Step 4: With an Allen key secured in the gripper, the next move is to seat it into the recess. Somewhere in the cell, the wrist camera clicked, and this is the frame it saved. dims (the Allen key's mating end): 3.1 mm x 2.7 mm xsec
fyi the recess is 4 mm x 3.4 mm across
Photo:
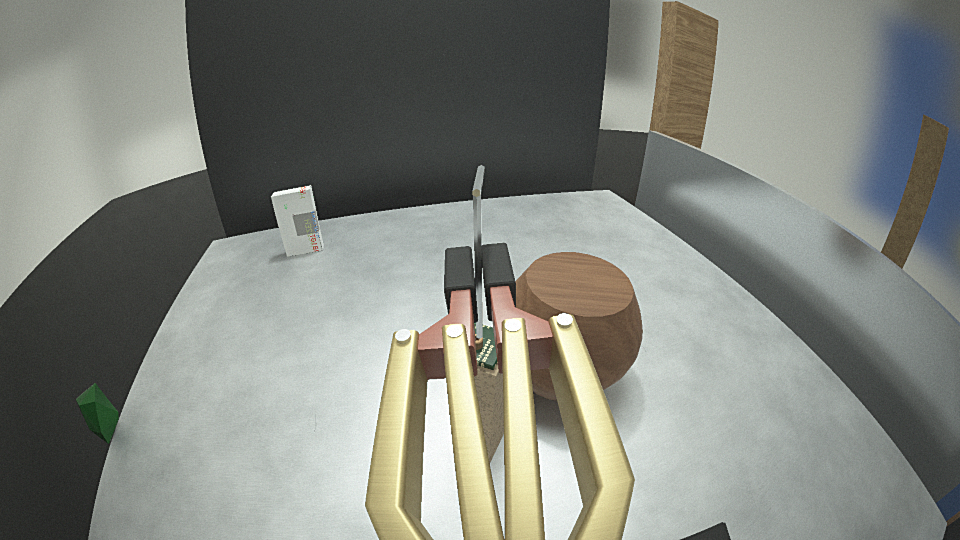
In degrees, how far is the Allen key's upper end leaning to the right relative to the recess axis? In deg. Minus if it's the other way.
-1
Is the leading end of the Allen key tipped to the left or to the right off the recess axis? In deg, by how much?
1° right
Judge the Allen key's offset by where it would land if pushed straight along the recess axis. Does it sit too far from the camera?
No.
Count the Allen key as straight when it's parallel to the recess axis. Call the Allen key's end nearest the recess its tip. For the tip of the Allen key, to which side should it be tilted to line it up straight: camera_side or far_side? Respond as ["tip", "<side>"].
["tip", "camera_side"]
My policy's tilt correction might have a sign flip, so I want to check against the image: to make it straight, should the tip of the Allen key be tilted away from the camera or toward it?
The tip should be tilted toward the camera.
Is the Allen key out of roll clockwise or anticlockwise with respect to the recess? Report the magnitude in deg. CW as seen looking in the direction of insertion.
Unclear from this view: probably between 15° clockwise and 36° anticlockwise. I'd look again from closer, or from another side.
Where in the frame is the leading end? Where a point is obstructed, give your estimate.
(479, 336)
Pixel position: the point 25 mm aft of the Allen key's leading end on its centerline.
(478, 294)
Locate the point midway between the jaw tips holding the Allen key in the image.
(477, 263)
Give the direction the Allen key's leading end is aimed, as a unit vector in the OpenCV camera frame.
[0.01, 0.82, 0.58]
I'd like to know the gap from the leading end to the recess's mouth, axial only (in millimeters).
6
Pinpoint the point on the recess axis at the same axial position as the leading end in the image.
(476, 328)
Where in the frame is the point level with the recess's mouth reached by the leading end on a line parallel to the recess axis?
(479, 346)
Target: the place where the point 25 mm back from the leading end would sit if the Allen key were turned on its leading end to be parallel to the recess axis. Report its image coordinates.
(480, 293)
